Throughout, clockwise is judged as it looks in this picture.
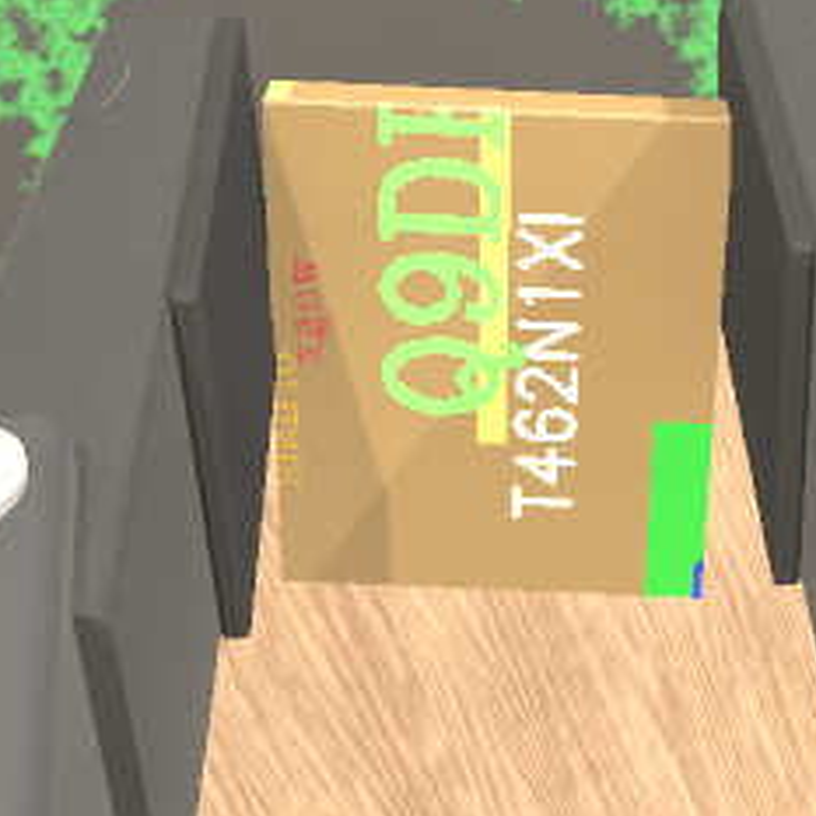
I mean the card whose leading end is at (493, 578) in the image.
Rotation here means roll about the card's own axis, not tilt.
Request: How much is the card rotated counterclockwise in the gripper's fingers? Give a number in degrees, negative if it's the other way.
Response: -7
